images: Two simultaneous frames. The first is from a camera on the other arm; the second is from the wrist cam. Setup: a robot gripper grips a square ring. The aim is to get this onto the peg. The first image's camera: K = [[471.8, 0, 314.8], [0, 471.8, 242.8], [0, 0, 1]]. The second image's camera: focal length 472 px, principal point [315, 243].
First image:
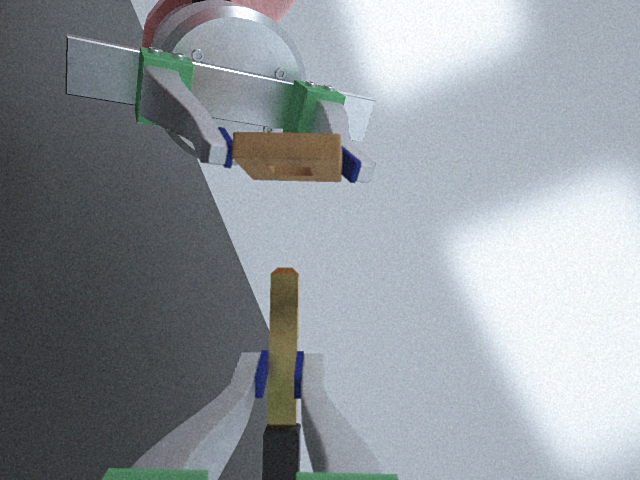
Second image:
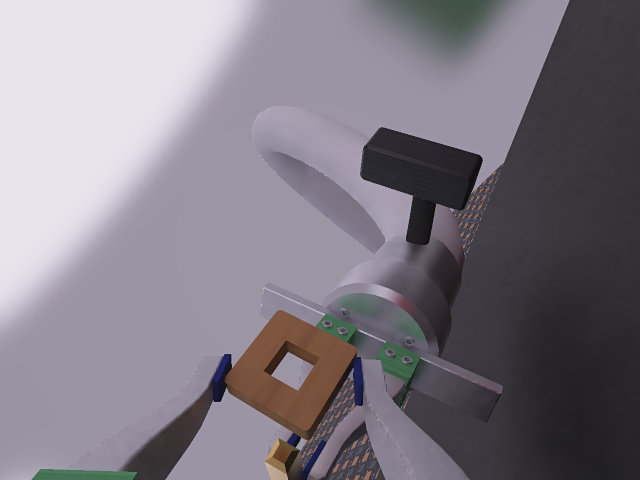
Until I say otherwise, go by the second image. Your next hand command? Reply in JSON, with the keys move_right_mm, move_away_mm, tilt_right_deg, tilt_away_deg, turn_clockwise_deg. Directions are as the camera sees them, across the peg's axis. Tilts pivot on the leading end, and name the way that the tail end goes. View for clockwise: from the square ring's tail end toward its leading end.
{"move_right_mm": -7.8, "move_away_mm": -12.4, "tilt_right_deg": 0, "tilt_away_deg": -2, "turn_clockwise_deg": -3}
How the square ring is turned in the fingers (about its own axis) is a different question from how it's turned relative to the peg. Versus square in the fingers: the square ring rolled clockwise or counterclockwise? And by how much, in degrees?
Clockwise, 29°
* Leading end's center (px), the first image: [291, 171]
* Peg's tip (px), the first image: [285, 267]
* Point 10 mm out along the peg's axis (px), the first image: [286, 235]
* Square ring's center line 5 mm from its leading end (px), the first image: [292, 153]
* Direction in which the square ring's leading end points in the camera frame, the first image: [-0.04, 1.00, -0.07]
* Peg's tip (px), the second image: [281, 453]
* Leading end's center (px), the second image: [293, 375]
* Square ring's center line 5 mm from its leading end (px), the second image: [292, 367]
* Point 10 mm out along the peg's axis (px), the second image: [279, 443]
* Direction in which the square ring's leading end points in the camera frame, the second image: [0.04, 0.68, 0.73]
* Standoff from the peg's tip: 26.6 mm
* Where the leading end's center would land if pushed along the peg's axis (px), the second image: [298, 410]
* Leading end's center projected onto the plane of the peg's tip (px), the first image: [289, 265]
